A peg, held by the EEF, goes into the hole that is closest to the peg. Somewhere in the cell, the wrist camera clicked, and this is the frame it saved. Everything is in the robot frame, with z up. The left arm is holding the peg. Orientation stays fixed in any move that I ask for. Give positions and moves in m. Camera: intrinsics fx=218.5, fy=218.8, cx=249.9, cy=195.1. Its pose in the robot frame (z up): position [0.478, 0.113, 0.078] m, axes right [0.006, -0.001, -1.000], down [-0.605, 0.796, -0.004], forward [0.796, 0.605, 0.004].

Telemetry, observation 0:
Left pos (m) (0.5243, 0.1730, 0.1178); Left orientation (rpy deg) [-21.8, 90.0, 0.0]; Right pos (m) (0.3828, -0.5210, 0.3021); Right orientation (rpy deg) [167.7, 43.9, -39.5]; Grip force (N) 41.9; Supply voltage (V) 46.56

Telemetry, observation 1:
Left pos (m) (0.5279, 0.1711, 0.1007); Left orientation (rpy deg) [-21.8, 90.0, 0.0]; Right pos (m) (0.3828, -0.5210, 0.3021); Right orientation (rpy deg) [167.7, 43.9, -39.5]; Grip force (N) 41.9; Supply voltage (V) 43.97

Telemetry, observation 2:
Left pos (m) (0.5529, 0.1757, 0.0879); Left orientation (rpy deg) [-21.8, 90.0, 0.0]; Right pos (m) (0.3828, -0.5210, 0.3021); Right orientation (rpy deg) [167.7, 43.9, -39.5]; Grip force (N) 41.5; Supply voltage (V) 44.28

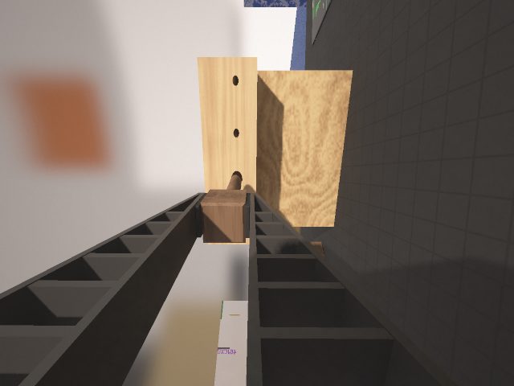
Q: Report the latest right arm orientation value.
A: [167.7, 43.9, -39.5]
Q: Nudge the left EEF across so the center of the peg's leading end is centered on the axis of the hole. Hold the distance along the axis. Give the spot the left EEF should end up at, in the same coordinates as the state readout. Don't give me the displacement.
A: (0.5529, 0.1757, 0.0879)
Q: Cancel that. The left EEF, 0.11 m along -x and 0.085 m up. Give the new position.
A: (0.4429, 0.1757, 0.1729)
